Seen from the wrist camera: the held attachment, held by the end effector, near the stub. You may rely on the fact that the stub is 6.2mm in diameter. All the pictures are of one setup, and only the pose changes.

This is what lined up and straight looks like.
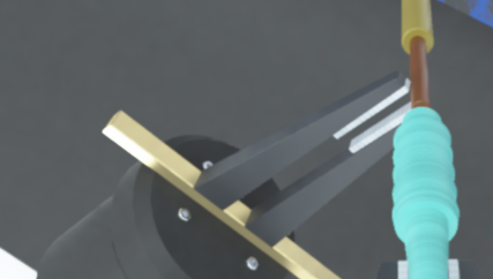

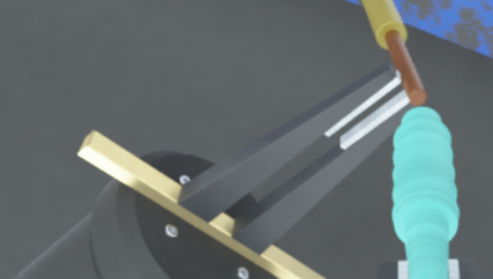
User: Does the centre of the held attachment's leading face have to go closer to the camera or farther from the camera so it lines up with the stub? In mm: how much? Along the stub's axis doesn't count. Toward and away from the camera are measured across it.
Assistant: 0.8 mm farther

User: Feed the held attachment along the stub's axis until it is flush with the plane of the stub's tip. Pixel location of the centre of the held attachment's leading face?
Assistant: [411, 98]
